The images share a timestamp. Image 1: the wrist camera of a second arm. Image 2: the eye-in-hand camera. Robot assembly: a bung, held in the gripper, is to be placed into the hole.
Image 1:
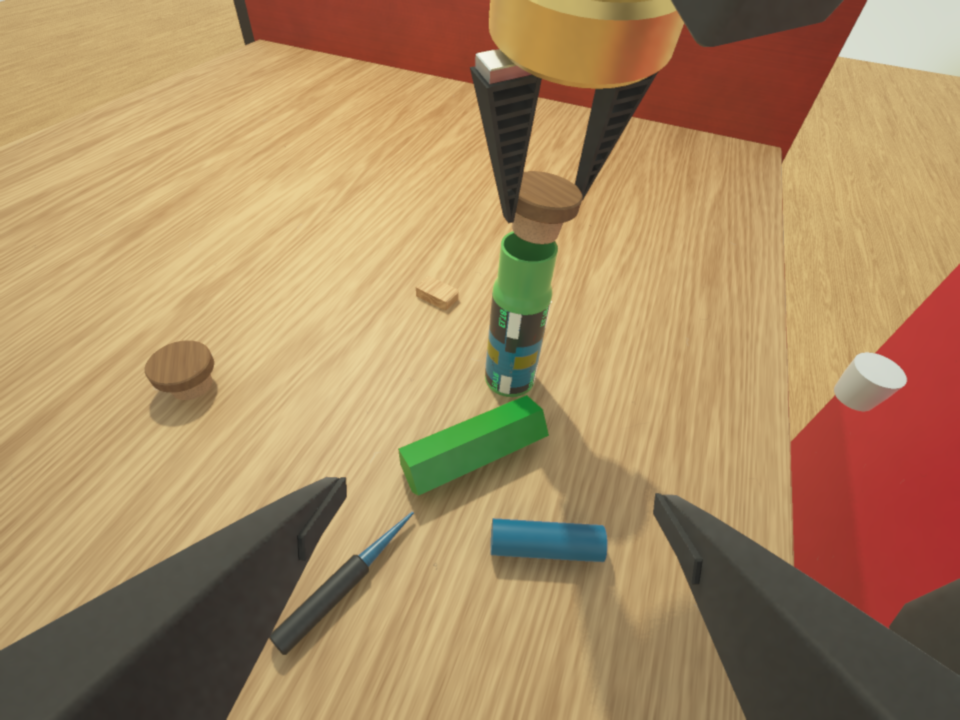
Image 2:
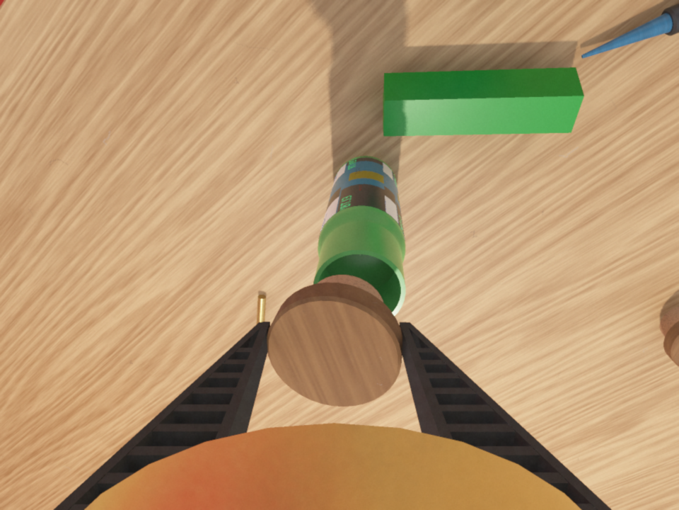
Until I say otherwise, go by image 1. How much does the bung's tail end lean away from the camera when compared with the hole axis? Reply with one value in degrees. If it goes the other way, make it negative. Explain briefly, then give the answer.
If it were straight, the bung would be seen about 57° from end-on
It's seen about 60° from end-on
Its tail end leans 60 - 57 = 3° farther from the camera, so its leading end points closer to the camera
=> 3
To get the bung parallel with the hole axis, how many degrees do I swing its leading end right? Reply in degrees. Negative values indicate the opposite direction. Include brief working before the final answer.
Leading end at [535, 230]
20 mm back along its center line: [543, 199]
If it were straight, that would be at [539, 199]
The difference has a component of 3.1 px right
At about 1.78 px/mm, that's 3.1 / 1.78 = 1.7 mm
Its tail end leans asin(1.7 / 20) = 5° that way, so its leading end points left
=> 5
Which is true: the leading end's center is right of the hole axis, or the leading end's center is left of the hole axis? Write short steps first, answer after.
Leading end at [535, 230], hole at [529, 245]
Gap along the axis ≈ 7.9 mm
Pushed straight in, it lands at [533, 241]
Its miss has a component of 3.2 px right
Scale that way ≈ 1.66 px/mm
Offset = 3.2 / 1.66 = 1.9 mm
=> Right
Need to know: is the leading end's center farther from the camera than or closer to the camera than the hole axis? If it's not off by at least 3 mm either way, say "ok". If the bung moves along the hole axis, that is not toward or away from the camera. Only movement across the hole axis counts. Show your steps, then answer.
Image 1: leading end at [535, 230], hole at [529, 245]
Image 2: leading end at [345, 309], hole at [358, 291]
Let g be the gap along the axis, d the offset away from image 1's camera, and s the offset to the right in image 1
s ≈ 1.9 mm
In image 1 it looks 9.3 mm out along the axis: 0.82 g + 0.57 d = 9.3
In image 2 it looks -4.4 mm across the axis (right is positive): -0.56 d - 0.83 s = -4.4
Solving: g = 7.8 mm, d = 5.0 mm
=> Farther
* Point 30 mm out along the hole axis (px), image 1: [536, 200]
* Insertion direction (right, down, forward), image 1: [-0.05, 0.67, 0.74]
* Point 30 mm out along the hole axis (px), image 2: [355, 342]
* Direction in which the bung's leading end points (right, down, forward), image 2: [0.17, -0.44, 0.88]
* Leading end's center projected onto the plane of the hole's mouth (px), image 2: [346, 297]
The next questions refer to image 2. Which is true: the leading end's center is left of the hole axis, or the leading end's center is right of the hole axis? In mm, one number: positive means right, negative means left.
-4.3
